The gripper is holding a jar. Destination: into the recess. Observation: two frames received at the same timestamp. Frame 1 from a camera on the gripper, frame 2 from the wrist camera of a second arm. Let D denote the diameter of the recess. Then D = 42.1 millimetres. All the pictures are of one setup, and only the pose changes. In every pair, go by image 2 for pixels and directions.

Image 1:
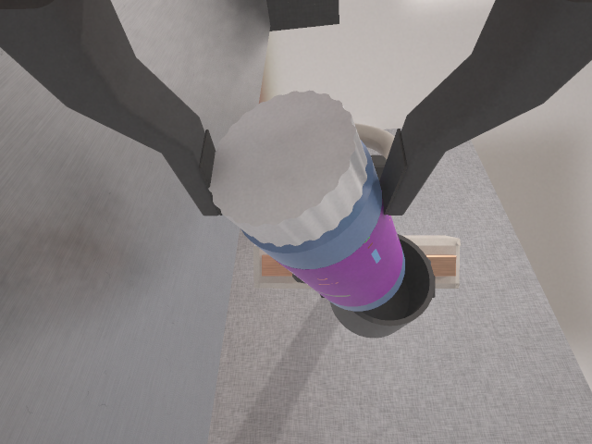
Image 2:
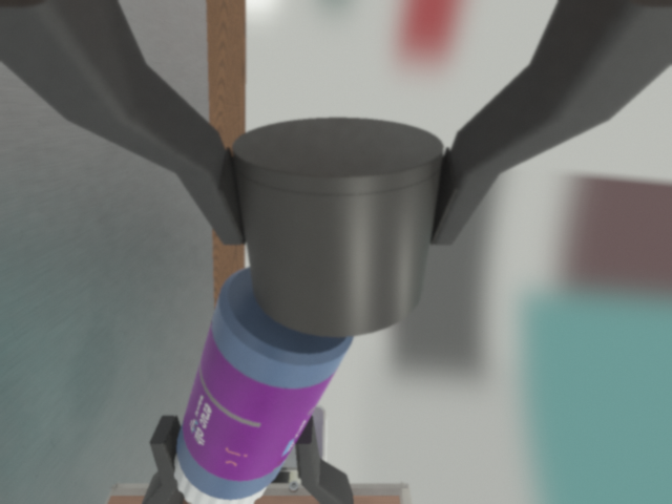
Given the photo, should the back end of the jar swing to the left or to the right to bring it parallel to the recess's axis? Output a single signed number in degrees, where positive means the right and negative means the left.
21
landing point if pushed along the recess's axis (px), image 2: (290, 279)

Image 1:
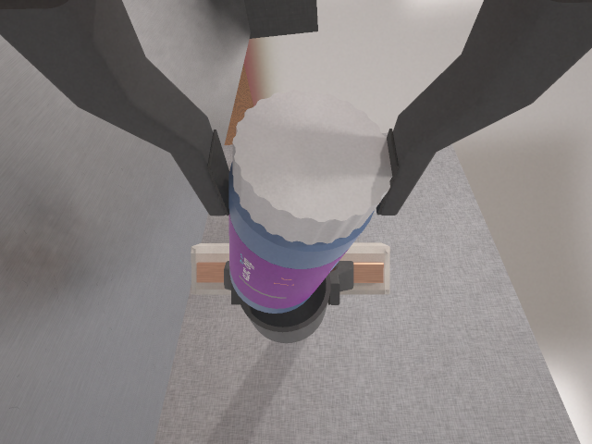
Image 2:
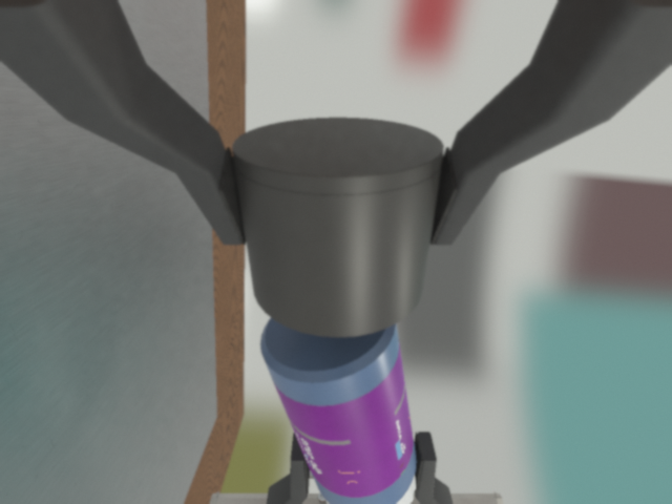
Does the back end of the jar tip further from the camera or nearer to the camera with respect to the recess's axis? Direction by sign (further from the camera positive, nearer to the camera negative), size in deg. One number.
0
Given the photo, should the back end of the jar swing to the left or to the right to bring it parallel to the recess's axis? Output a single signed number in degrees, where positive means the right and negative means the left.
-11
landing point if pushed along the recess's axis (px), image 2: (324, 281)

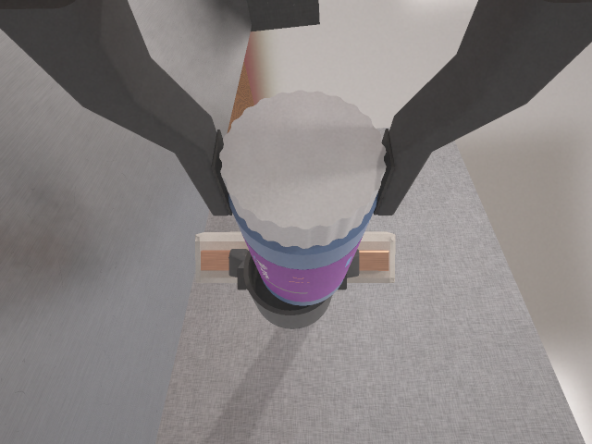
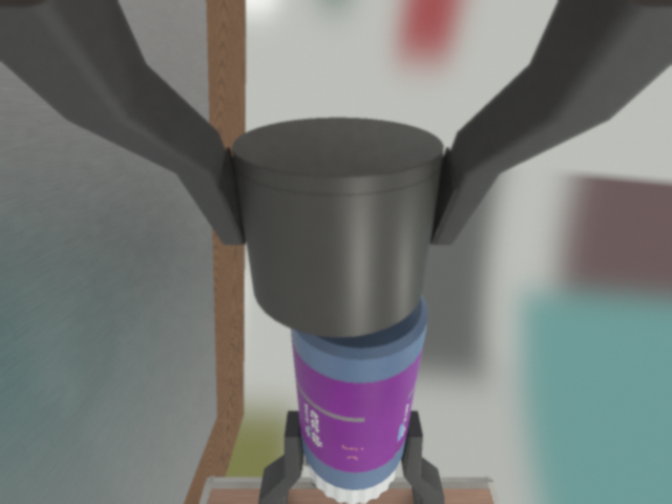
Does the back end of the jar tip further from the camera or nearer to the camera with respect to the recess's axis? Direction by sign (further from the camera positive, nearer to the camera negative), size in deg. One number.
3
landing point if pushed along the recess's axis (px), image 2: (359, 275)
